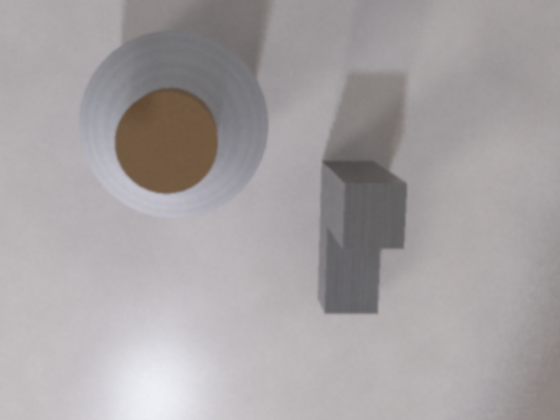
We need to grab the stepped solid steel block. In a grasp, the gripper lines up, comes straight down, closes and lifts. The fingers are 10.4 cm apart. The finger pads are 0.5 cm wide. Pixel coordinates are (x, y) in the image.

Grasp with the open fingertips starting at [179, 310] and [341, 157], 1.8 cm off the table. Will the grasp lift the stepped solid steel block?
No.
